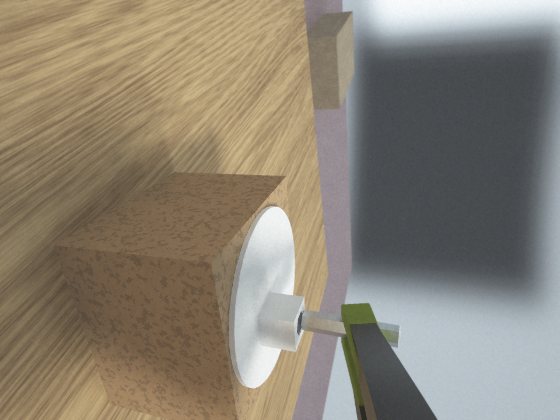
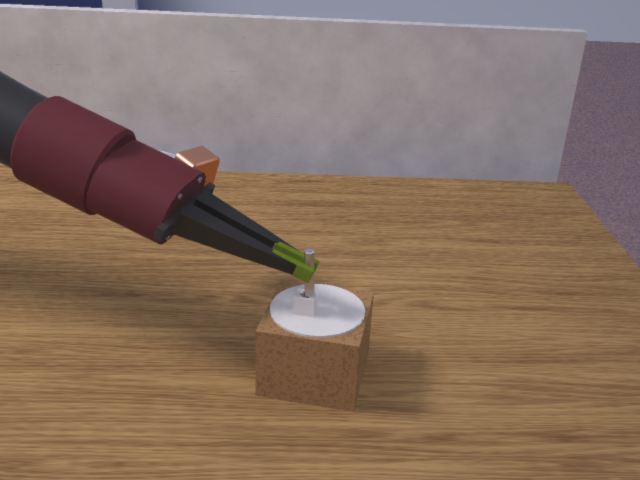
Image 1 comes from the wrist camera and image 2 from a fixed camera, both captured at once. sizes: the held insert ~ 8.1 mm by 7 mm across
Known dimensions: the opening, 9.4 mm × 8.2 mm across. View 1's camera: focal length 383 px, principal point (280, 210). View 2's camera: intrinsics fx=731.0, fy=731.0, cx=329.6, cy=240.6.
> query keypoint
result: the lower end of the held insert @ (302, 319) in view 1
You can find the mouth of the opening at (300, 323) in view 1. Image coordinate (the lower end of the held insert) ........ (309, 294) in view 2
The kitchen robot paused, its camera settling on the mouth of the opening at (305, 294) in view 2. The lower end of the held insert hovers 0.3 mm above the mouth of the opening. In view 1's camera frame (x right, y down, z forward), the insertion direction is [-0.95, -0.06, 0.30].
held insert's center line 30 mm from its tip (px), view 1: (377, 332)
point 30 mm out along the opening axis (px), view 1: (376, 335)
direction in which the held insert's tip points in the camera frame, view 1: [-0.94, -0.07, 0.34]
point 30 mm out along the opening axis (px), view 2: (307, 260)
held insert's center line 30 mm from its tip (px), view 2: (309, 260)
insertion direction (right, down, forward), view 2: [-0.05, 0.89, 0.46]
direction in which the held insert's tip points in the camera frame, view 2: [-0.01, 0.89, 0.45]
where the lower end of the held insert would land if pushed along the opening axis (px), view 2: (309, 295)
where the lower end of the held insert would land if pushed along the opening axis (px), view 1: (301, 319)
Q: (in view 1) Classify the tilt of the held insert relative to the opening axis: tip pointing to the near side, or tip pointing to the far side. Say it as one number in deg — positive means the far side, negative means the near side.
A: 2
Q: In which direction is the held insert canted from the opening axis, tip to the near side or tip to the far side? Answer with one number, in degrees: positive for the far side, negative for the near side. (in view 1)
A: 2
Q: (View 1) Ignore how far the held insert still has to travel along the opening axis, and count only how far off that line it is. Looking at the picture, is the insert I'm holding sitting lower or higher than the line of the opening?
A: higher
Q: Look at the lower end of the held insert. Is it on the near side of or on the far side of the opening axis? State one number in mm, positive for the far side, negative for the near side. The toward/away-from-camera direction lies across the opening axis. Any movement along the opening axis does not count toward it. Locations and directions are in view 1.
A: 2
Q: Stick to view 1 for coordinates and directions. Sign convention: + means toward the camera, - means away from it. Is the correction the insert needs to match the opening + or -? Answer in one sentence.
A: The correction is +.
